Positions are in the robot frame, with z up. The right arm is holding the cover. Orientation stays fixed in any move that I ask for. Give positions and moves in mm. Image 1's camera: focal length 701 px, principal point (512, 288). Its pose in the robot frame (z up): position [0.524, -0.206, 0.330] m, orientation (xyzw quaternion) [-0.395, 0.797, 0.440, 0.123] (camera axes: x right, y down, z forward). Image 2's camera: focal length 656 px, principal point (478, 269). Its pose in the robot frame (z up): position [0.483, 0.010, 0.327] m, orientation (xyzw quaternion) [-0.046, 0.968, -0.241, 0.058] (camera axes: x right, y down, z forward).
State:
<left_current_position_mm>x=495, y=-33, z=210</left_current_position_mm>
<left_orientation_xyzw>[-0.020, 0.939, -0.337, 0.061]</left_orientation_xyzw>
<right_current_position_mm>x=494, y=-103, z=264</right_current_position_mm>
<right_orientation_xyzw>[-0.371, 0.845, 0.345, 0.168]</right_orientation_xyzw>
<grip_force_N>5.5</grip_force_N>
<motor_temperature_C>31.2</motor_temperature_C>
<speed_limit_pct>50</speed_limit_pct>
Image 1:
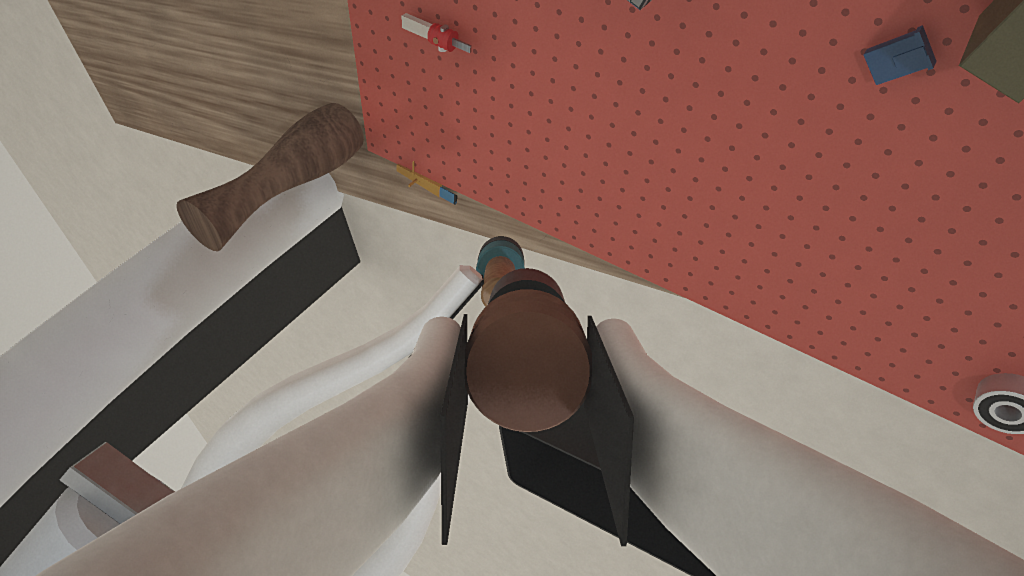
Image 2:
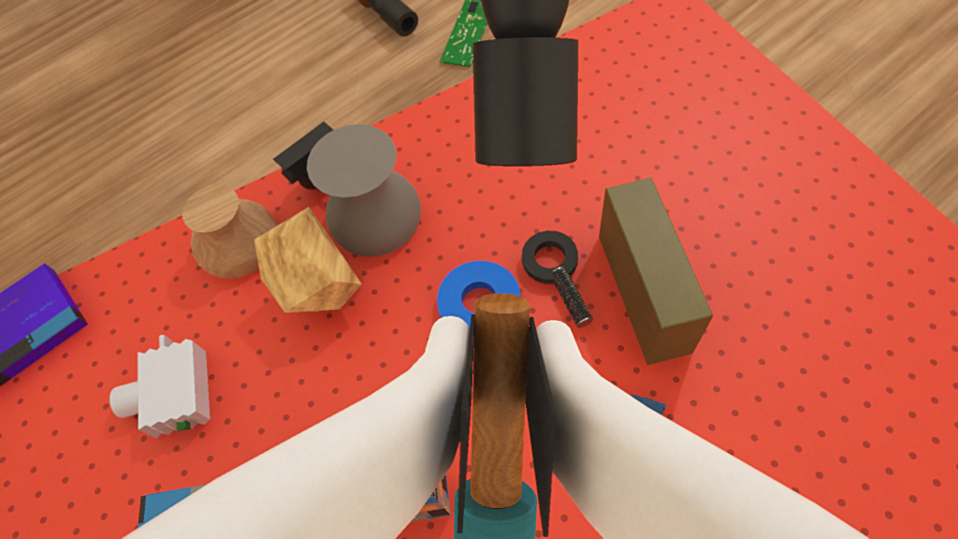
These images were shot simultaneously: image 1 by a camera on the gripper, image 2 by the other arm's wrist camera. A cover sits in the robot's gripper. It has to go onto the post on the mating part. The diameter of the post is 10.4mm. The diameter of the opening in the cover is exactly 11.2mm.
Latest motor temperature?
31.2 C

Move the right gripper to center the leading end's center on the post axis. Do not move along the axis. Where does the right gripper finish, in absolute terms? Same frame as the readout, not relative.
x=497, y=-98, z=269
